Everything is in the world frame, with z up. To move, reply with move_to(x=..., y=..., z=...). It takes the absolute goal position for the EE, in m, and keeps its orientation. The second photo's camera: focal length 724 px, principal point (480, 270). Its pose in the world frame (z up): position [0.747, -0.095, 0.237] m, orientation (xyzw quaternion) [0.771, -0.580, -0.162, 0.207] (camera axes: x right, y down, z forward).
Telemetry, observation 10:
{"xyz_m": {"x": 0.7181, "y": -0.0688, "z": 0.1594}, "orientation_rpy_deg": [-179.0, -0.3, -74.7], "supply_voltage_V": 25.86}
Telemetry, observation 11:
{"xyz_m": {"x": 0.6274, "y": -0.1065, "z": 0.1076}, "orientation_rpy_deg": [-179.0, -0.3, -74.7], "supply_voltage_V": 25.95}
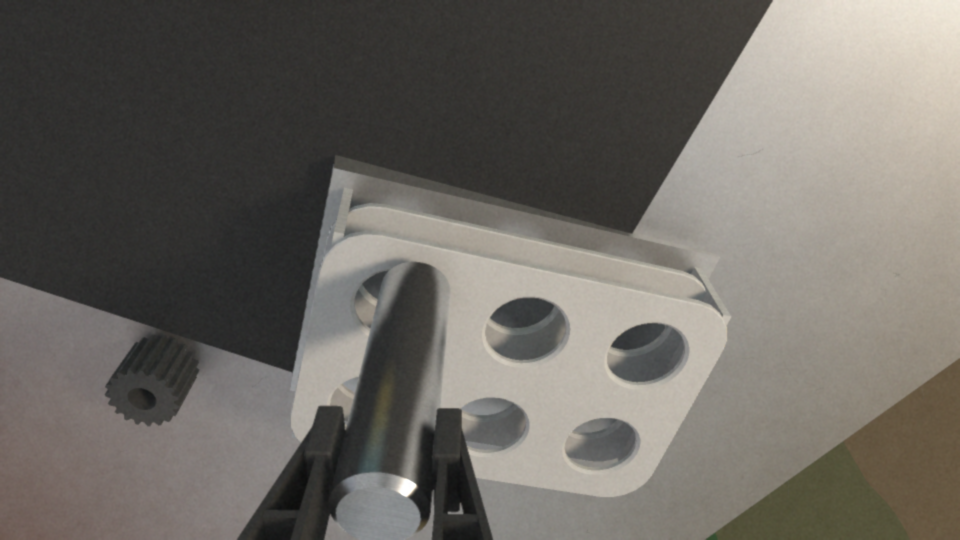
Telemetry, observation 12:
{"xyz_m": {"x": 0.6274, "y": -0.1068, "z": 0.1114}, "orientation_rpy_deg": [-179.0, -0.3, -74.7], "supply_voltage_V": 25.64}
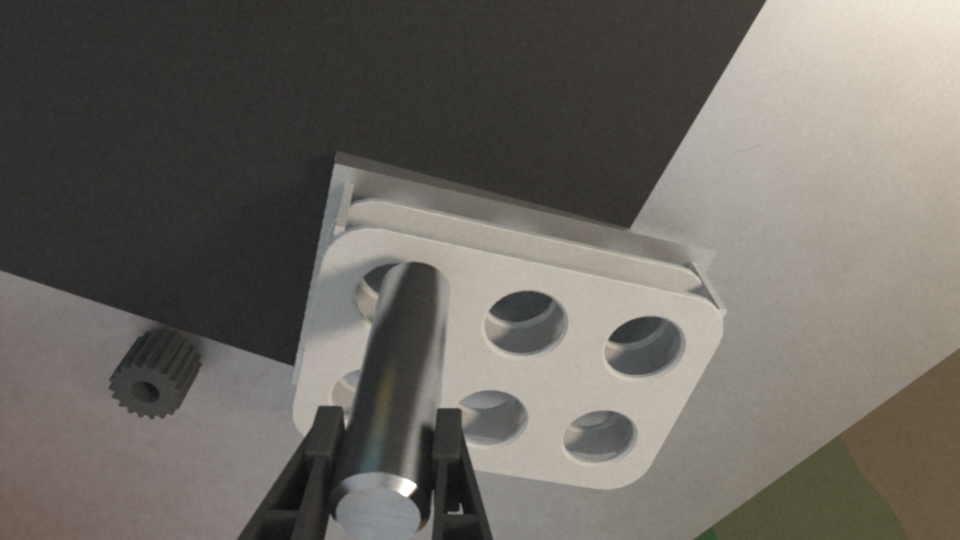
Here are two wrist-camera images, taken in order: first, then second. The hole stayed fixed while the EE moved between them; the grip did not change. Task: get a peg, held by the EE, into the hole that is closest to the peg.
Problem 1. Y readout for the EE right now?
-0.1068 m
